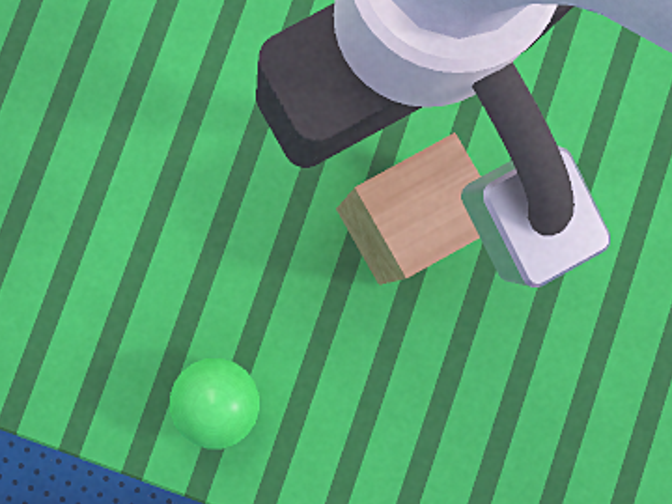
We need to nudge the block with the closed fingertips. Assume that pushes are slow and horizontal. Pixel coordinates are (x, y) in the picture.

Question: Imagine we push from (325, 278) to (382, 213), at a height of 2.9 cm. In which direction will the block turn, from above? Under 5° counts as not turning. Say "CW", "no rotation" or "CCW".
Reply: CW
